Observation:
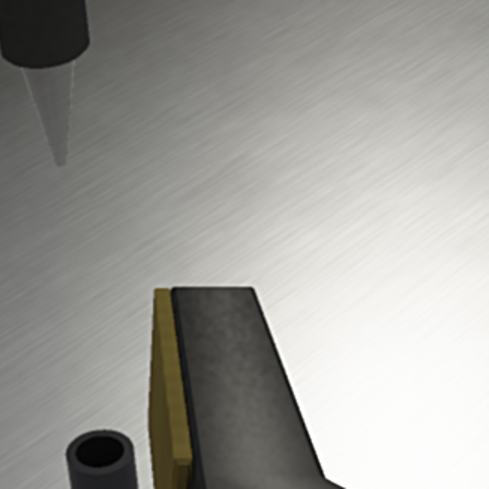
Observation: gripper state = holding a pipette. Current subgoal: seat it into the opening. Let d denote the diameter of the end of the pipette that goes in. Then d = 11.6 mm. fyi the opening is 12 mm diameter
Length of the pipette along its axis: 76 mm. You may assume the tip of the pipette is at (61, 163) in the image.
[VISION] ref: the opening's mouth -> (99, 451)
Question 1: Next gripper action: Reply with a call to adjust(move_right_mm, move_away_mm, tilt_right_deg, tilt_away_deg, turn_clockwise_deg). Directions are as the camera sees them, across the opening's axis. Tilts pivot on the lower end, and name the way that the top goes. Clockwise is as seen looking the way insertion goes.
adjust(-0.1, 0.0, 0, 0, 0)
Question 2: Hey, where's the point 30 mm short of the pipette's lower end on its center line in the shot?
(42, 27)
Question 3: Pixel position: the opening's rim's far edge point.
(97, 435)
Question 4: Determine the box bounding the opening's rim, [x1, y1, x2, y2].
[75, 435, 124, 467]
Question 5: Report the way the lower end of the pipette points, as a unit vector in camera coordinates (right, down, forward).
[0.12, 0.79, 0.60]
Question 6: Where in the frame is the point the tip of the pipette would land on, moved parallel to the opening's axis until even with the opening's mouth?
(100, 451)
